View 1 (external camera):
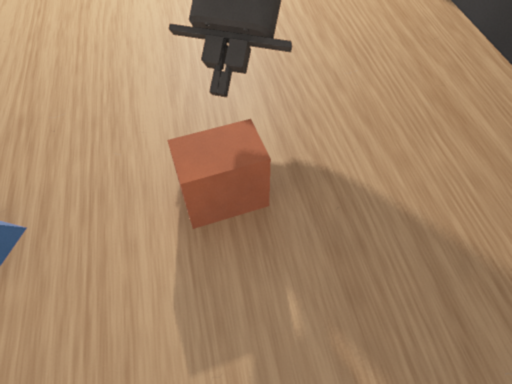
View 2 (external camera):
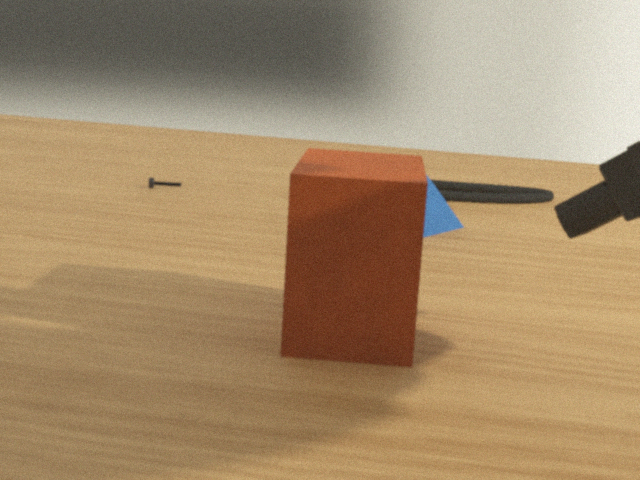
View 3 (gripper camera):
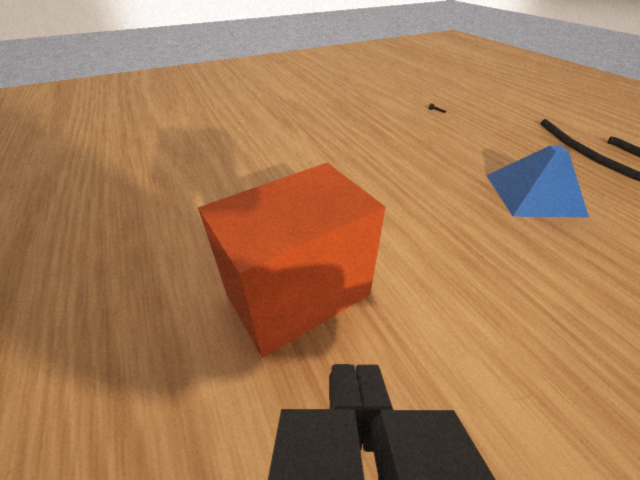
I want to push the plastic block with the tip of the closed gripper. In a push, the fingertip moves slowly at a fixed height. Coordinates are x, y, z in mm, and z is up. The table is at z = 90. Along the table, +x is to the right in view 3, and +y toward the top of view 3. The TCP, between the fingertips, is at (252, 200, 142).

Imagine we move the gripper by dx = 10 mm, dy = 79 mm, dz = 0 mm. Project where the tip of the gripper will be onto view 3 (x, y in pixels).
(362, 215)

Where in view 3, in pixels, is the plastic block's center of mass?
(295, 256)

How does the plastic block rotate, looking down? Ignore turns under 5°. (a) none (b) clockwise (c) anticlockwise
c
